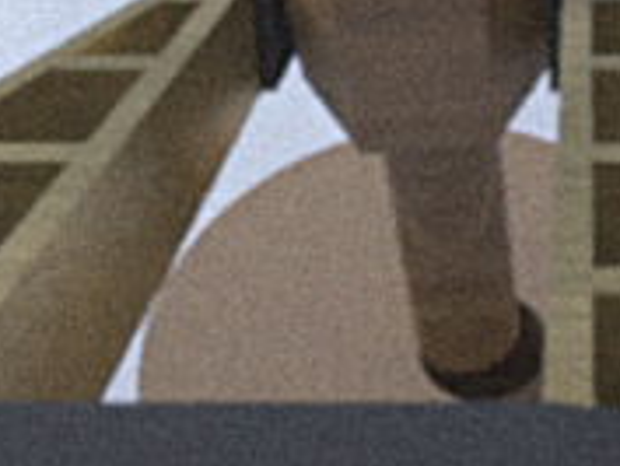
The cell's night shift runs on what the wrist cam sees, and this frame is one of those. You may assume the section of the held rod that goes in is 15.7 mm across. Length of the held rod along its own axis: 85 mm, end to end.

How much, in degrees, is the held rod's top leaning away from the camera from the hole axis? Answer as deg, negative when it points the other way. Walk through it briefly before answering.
If it were straight, the held rod would be seen about 38° from end-on
It's seen about 35° from end-on
Its top leans 38 - 35 = 3° closer to the camera, so its leading end points farther from the camera
Answer: -3
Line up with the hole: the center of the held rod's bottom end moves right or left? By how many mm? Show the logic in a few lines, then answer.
Leading end at [466, 329], hole at [484, 345]
Gap along the axis ≈ 2.0 mm
Pushed straight in, it lands at [467, 338]
Its miss has a component of 15.9 px left
Scale that way ≈ 6.65 px/mm
Offset = 15.9 / 6.65 = 2.4 mm
Answer: right, 2.4 mm
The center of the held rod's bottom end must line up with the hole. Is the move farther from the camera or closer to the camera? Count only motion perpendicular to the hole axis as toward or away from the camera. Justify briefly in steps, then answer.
Leading end at [466, 329], hole at [484, 345]
Gap along the axis ≈ 2.0 mm
Pushed straight in, it lands at [467, 338]
Its miss has a component of 8.7 px farther from the camera
Scale that way ≈ 5.49 px/mm
Offset = 8.7 / 5.49 = 1.6 mm
Answer: closer
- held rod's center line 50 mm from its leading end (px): [433, 96]
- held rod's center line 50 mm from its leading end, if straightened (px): [445, 84]
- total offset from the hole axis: 2.9 mm
